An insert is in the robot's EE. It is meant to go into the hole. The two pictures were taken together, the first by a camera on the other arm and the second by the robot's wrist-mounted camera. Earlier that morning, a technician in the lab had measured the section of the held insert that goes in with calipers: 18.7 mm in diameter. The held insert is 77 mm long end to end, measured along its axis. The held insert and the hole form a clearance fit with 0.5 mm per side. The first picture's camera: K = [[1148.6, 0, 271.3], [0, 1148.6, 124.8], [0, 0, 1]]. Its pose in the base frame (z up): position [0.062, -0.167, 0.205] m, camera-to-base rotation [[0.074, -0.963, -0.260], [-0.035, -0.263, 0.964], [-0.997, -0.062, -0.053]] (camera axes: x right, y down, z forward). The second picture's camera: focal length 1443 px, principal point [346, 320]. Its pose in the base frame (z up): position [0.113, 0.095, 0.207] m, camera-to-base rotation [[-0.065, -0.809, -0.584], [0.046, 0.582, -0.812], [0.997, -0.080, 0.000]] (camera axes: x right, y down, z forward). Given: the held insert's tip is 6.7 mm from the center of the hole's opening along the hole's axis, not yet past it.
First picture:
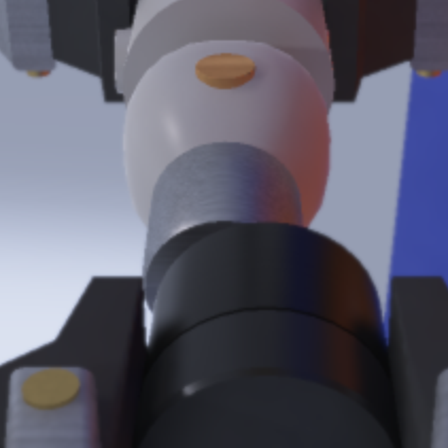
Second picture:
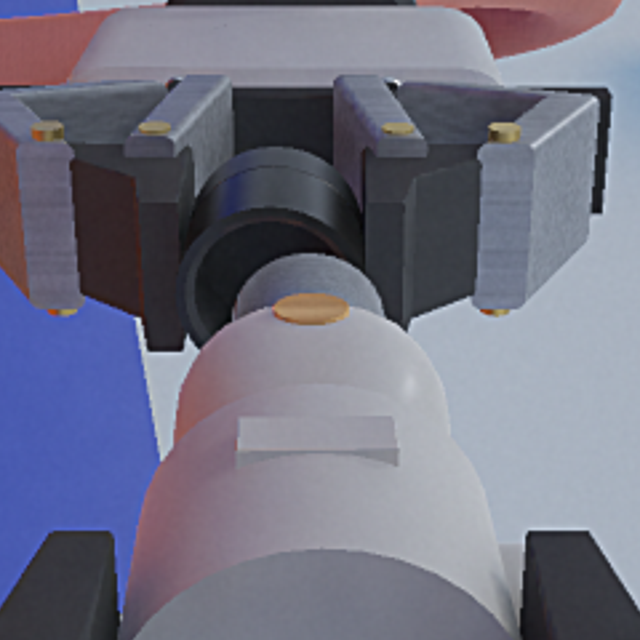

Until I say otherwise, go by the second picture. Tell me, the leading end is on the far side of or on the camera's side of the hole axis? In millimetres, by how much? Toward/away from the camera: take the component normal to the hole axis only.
Far side, 0.1 mm

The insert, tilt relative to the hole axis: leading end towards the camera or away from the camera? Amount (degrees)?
Away, 2 degrees

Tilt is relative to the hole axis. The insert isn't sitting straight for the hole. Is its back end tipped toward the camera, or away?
Toward

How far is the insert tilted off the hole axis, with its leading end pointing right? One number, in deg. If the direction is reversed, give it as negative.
-1

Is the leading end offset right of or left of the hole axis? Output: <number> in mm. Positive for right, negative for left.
4.8

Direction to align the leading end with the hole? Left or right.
Left
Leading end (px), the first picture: [224, 288]
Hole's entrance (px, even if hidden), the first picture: [267, 320]
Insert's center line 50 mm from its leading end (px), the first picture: [228, 90]
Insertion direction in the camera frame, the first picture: [0.00, 0.44, -0.90]
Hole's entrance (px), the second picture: [271, 296]
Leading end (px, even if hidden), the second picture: [308, 322]
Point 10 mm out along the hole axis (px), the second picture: [268, 330]
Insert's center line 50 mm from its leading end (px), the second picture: [315, 539]
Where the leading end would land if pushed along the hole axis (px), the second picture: [309, 299]
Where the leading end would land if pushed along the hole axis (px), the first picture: [222, 323]

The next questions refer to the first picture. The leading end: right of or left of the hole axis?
Left

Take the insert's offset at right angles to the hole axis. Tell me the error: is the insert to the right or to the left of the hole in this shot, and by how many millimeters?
To the left, 4.8 millimeters
